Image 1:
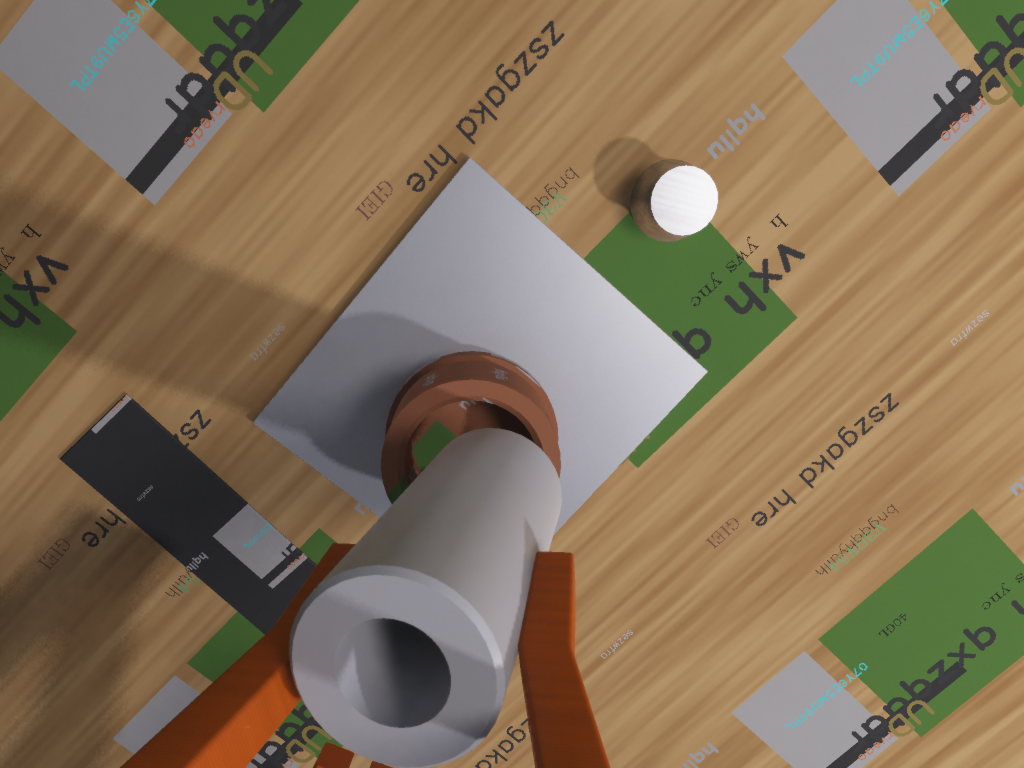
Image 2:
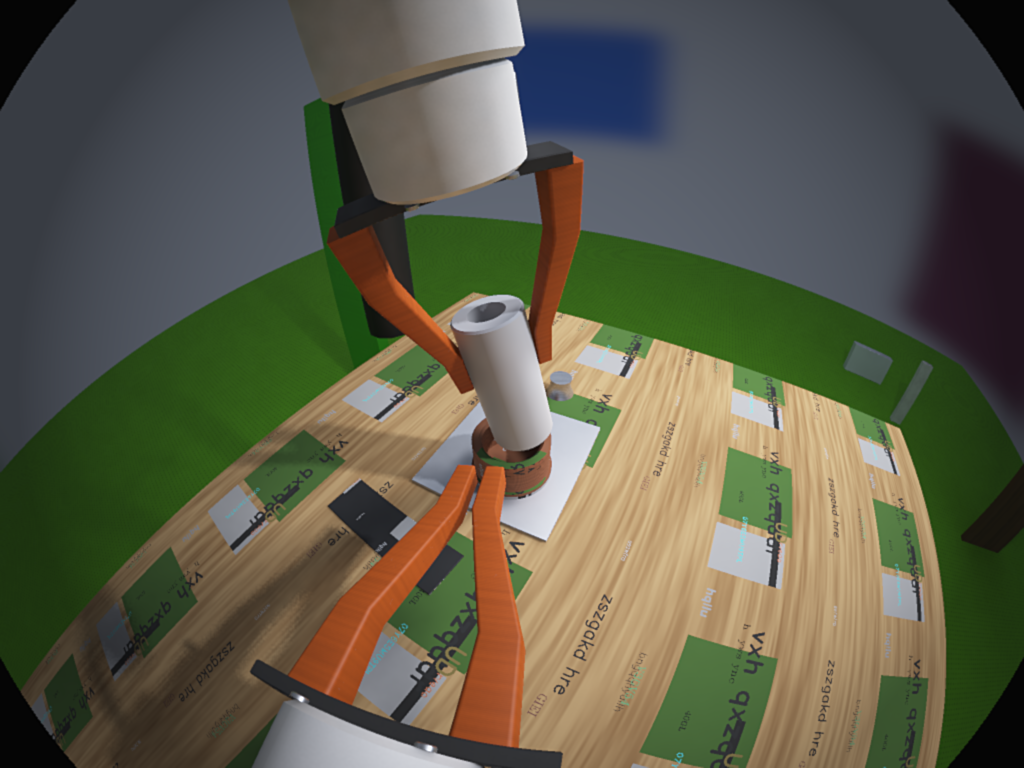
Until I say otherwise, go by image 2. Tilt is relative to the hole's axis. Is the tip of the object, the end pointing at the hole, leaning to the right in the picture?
Yes

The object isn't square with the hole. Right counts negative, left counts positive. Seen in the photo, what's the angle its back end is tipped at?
13°

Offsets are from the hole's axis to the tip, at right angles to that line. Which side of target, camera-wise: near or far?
Near.

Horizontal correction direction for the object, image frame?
left
